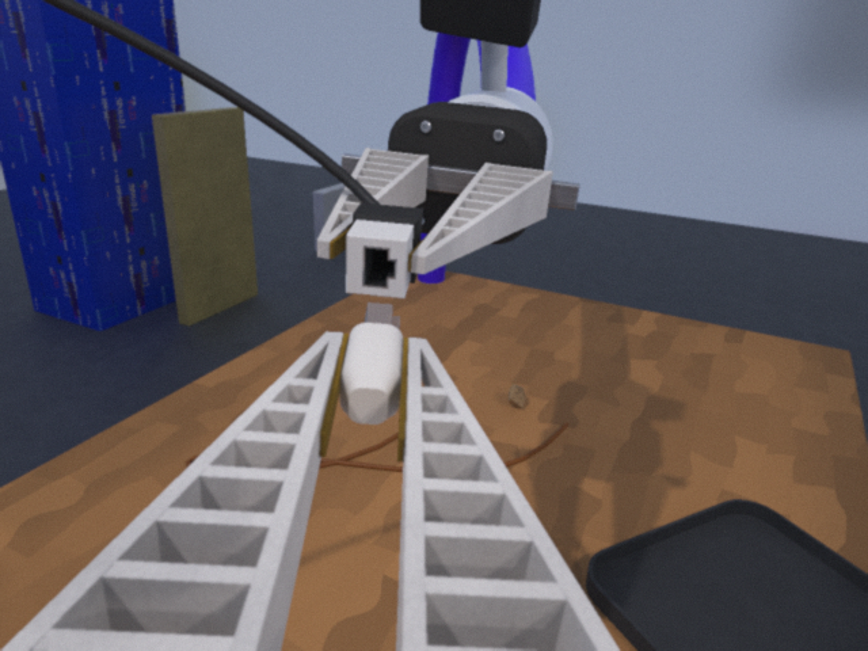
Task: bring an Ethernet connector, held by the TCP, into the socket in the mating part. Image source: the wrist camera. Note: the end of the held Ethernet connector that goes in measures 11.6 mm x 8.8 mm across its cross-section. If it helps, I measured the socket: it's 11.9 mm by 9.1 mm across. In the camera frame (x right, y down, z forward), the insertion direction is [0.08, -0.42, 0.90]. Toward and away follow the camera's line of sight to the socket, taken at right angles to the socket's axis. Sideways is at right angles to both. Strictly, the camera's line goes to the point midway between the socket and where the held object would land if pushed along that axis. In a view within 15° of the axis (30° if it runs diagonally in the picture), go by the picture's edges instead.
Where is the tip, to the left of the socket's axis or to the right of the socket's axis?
right
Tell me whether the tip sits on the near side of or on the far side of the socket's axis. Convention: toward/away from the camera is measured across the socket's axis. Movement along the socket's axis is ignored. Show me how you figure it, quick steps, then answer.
Tip at (379, 323), socket at (375, 267)
Gap along the axis ≈ 25.7 mm
Pushed straight in, it lands at (392, 287)
Its miss has a component of 12.4 px to the far side
Scale that way ≈ 3.07 px/mm
Offset = 12.4 / 3.07 = 4.0 mm
Final answer: far side
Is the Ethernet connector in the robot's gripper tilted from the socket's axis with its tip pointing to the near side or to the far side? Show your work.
Tip at (379, 323)
30 mm back along its center line: (372, 378)
If it were straight, that would be at (358, 378)
The difference has a component of 4.5 px to the near side
At about 3.82 px/mm, that's 4.5 / 3.82 = 1.2 mm
Its rear end leans asin(1.2 / 30) = 2° that way, so its tip points to the far side
Final answer: far side
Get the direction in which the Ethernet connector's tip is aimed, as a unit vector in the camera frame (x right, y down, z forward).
[-0.02, -0.42, 0.91]
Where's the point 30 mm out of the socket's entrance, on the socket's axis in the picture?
(357, 306)
